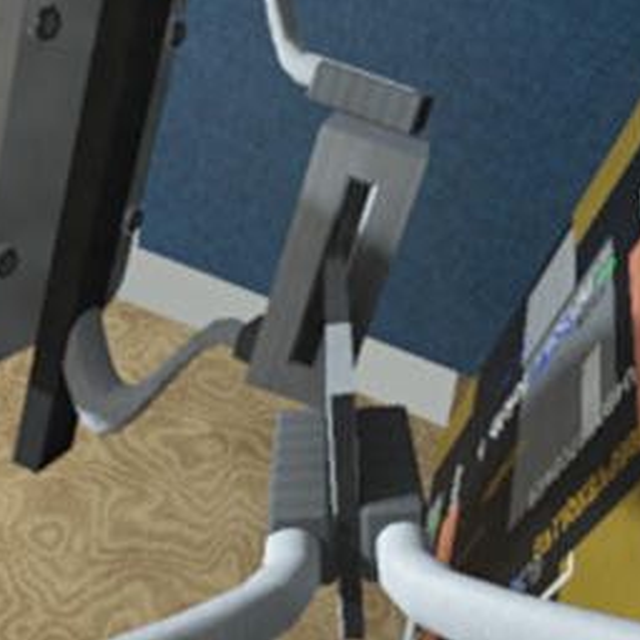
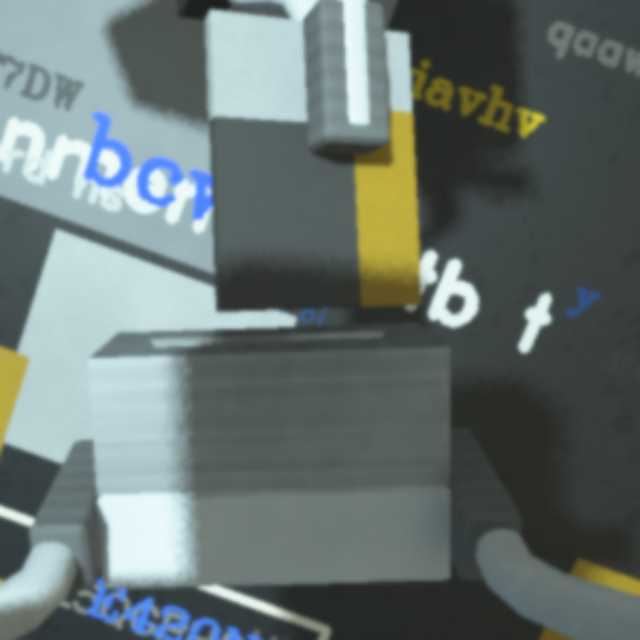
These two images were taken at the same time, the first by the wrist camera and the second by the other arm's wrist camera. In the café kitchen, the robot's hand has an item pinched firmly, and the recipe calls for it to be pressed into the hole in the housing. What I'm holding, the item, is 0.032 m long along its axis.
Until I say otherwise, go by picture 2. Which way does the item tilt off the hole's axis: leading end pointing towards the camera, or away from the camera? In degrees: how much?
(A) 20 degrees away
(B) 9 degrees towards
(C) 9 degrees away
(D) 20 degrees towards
B
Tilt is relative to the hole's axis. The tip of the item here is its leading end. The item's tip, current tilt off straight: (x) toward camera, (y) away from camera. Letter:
x
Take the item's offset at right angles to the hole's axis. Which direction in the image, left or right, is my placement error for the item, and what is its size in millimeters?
Right, 6.1 mm
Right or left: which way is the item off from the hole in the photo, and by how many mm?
Right, 6.1 mm
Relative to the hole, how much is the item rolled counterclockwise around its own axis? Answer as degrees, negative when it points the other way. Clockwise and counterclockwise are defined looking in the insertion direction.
20
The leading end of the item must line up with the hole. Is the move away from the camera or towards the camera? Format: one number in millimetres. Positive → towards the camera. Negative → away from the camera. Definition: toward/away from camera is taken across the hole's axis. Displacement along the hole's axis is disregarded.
3.6
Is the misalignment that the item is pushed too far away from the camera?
Yes
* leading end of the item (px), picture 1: (338, 341)
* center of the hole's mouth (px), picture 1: (330, 278)
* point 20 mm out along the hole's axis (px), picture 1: (299, 348)
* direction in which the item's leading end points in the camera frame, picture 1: [-0.04, -0.32, 0.95]
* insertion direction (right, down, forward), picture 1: [0.12, -0.28, 0.95]
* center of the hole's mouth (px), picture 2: (267, 338)
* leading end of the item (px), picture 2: (322, 308)
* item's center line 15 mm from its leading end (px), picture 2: (317, 174)
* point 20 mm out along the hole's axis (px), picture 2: (260, 146)
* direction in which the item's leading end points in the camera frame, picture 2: [0.04, 1.00, -0.05]
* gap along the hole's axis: 2.5 mm
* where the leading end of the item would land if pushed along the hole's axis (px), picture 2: (323, 330)
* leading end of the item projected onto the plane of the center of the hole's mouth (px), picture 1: (341, 332)
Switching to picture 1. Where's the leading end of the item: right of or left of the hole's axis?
right
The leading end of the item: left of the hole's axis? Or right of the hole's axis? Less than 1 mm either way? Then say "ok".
right
